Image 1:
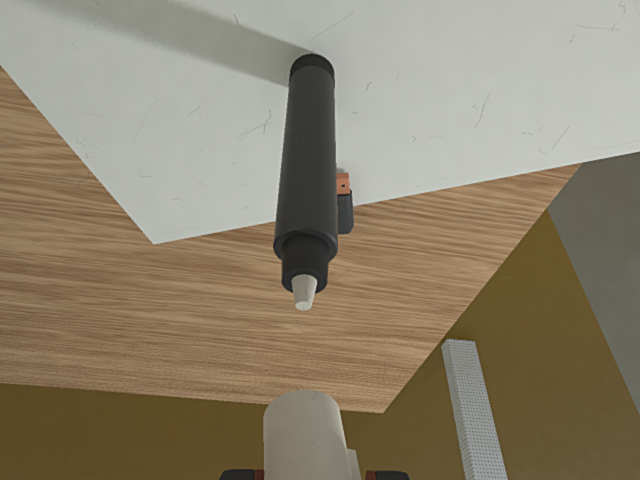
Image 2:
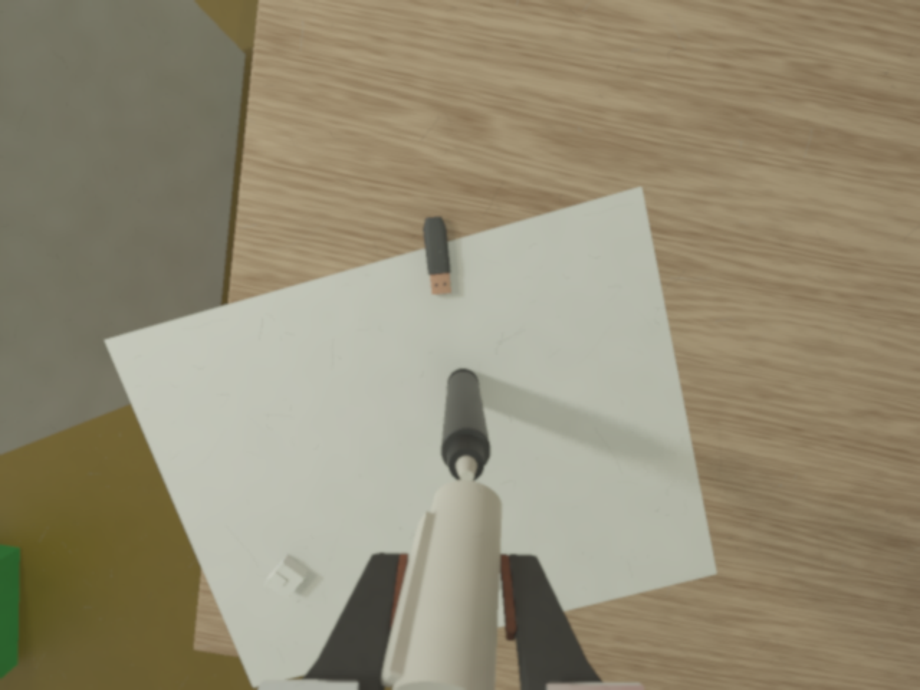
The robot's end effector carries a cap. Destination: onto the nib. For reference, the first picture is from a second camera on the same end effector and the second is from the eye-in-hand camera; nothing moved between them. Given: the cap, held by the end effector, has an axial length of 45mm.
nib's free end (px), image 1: (303, 306)
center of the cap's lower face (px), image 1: (301, 415)
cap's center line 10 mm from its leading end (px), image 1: (305, 451)
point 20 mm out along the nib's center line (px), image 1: (300, 374)
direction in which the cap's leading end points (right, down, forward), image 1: [-0.12, -0.48, 0.87]
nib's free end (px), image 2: (466, 476)
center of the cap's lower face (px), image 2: (468, 503)
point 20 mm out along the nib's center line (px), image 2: (468, 509)
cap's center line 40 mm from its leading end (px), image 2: (445, 676)
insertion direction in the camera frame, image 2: [0.00, -0.17, 0.99]
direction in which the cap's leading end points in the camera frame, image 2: [0.12, -0.49, 0.86]
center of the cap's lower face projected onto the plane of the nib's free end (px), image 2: (466, 459)
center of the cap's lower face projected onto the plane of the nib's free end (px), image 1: (305, 318)

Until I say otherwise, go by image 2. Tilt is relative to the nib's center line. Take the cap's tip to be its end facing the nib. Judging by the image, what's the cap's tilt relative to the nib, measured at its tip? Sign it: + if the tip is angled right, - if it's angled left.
8°

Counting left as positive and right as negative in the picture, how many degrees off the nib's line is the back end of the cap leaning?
8°

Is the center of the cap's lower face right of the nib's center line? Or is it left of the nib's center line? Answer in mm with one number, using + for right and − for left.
0

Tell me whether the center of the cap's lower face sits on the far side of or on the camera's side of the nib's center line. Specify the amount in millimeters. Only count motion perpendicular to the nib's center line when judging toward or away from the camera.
camera's side, 6 mm

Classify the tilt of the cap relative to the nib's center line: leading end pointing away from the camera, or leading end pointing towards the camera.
towards
